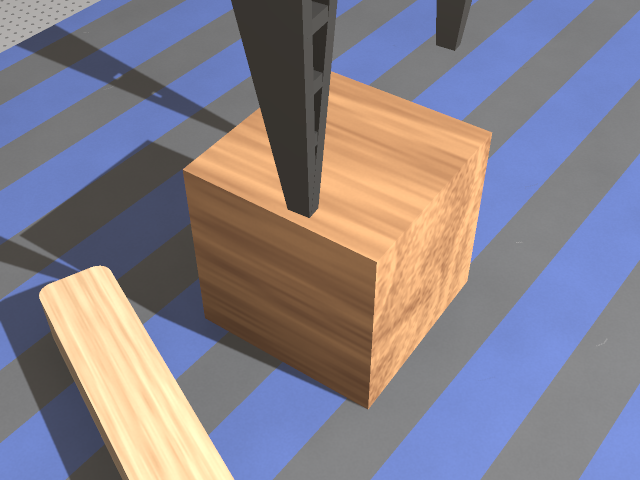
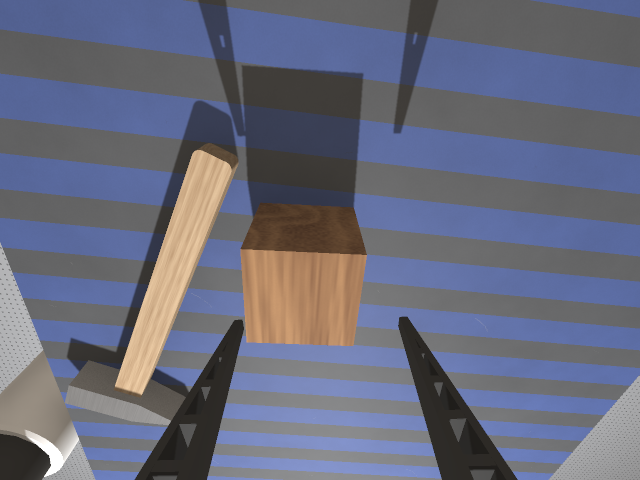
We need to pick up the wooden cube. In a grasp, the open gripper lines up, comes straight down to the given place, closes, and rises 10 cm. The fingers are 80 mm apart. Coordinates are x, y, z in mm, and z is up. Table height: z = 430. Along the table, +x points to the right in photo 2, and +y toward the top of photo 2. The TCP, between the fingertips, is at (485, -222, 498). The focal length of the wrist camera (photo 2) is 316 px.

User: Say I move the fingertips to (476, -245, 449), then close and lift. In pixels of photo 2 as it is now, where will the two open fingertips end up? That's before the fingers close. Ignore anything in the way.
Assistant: (248, 299) and (365, 297)

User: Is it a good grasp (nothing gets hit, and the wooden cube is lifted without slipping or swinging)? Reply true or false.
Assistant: true
